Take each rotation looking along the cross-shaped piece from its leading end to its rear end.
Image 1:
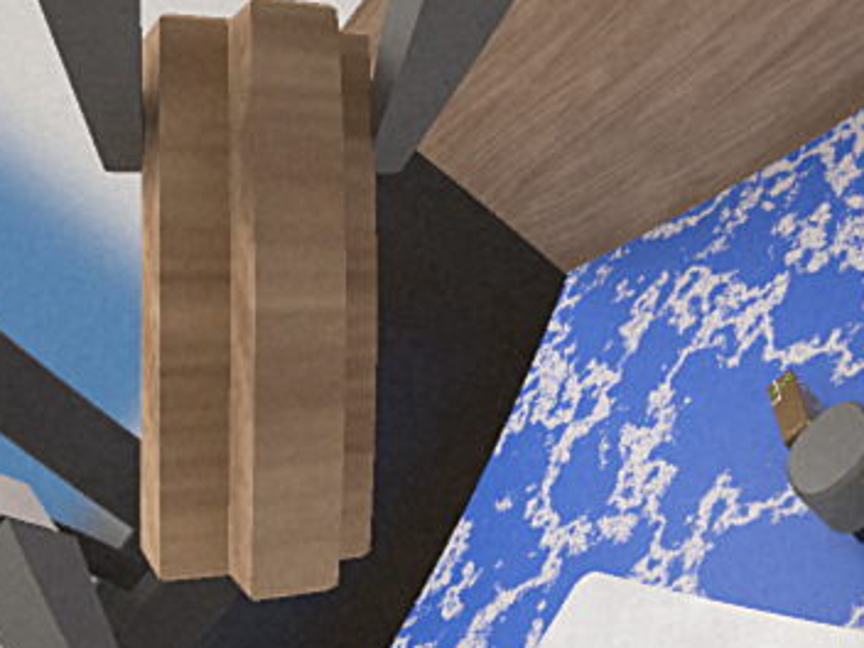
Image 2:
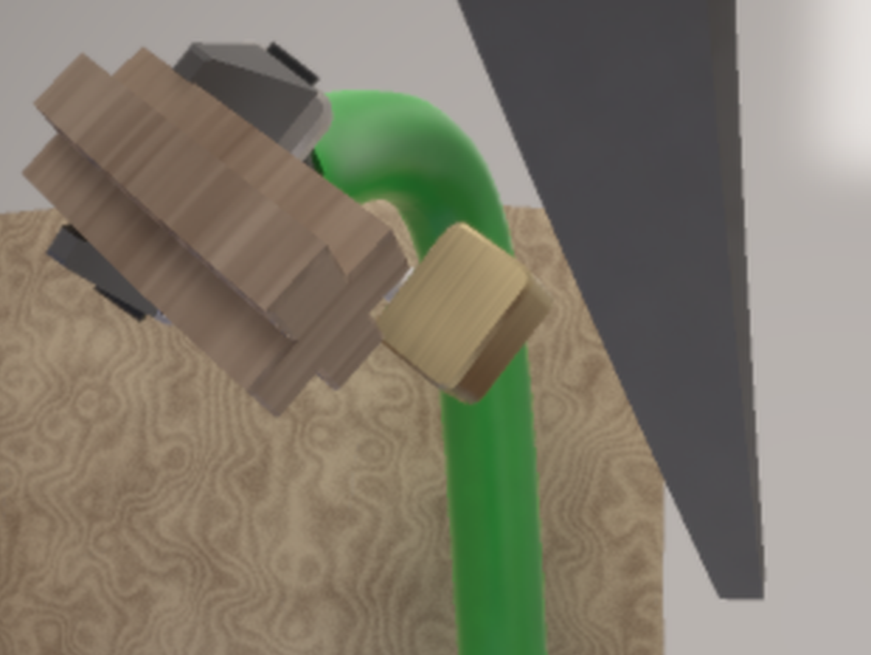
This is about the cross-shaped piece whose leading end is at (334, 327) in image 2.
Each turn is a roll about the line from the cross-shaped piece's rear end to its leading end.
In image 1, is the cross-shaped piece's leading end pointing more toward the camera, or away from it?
Away

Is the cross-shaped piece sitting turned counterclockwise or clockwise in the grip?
Clockwise
